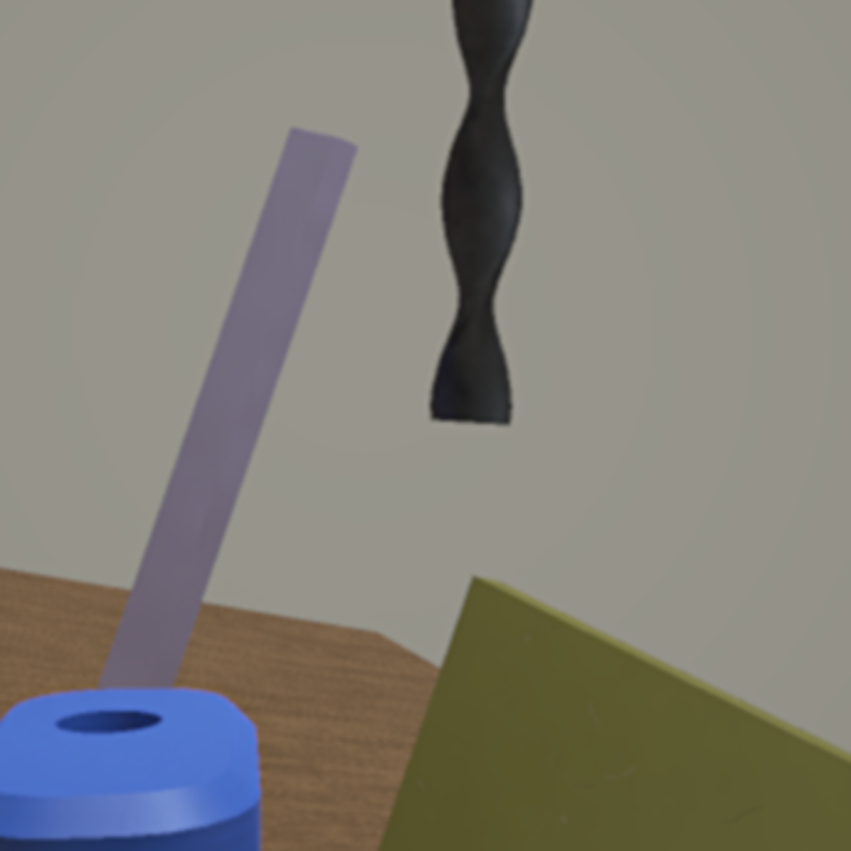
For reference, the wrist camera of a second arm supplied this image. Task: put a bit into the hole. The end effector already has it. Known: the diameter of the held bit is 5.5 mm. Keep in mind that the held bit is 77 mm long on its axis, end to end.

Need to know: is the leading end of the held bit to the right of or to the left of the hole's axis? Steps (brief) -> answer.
Leading end at (470, 422), hole at (108, 721)
Gap along the axis ≈ 16.8 mm
Pushed straight in, it lands at (473, 677)
Its miss has a component of 363.7 px to the right
Scale that way ≈ 16.03 px/mm
Offset = 363.7 / 16.03 = 22.7 mm
=> right
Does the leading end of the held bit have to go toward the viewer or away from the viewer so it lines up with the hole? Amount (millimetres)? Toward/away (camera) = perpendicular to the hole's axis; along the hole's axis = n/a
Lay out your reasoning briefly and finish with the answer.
Leading end at (470, 422), hole at (108, 721)
Gap along the axis ≈ 16.8 mm
Pushed straight in, it lands at (473, 677)
Its miss has a component of 36.6 px away from the viewer
Scale that way ≈ 3.35 px/mm
Offset = 36.6 / 3.35 = 10.9 mm
=> toward, 10.9 mm
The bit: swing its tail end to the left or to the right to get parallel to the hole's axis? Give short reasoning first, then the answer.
Leading end at (470, 422)
20 mm back along its center line: (485, 122)
If it were straight, that would be at (466, 121)
The difference has a component of 19.5 px to the right
At about 14.98 px/mm, that's 19.5 / 14.98 = 1.3 mm
Its tail end leans asin(1.3 / 20) = 4° that way, so its leading end points to the left
=> left
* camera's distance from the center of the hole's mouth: 9.9 cm
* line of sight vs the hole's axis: 78°
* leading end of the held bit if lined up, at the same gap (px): (106, 435)
